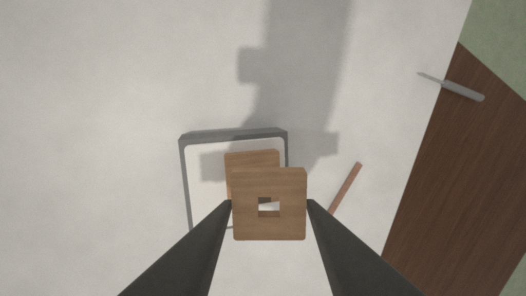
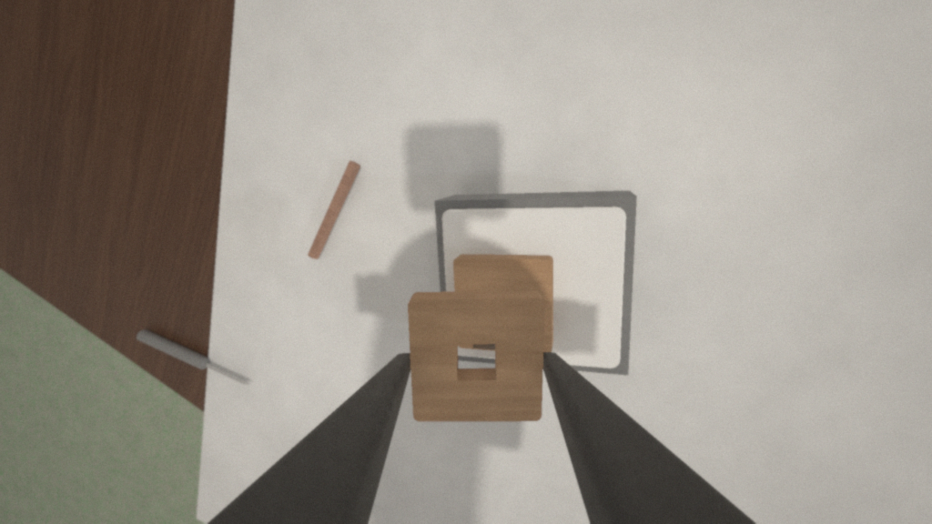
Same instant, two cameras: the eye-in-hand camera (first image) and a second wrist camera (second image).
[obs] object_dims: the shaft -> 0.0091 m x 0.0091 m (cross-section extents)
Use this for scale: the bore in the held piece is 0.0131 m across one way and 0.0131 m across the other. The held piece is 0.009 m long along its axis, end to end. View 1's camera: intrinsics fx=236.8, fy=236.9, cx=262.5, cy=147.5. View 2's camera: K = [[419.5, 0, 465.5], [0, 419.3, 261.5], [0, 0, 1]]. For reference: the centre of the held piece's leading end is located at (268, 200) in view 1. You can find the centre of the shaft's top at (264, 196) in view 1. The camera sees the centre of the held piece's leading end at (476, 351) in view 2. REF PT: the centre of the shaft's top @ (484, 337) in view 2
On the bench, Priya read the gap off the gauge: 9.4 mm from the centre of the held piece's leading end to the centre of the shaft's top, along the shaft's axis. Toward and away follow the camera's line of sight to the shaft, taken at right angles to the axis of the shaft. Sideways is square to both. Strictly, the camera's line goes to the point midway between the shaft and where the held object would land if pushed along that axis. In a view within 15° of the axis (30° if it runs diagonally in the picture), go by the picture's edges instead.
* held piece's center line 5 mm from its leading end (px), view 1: (268, 204)
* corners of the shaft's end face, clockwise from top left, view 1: (257, 191), (270, 189), (271, 202), (258, 204)
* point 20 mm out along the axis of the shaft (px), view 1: (272, 210)
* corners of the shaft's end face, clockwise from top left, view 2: (471, 325), (495, 327), (496, 350), (472, 348)
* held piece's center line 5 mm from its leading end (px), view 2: (476, 357)
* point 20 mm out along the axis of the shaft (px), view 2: (470, 362)
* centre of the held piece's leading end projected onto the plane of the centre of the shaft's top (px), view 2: (482, 340)
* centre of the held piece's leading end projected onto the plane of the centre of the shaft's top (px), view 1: (265, 195)
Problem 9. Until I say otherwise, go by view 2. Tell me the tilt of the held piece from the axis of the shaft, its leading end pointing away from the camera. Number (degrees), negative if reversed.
8
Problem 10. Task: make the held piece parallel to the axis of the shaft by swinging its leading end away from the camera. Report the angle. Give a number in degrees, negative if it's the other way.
-8
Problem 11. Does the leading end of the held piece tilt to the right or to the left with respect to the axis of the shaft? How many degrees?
left, 12 degrees
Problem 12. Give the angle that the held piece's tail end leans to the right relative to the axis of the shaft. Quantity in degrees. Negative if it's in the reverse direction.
12
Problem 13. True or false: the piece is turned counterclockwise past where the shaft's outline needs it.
False
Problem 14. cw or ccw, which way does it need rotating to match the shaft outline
ccw
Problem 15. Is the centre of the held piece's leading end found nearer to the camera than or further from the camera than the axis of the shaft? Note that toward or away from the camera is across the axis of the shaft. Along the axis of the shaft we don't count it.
further
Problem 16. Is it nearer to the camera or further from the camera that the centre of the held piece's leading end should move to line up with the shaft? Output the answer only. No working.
nearer
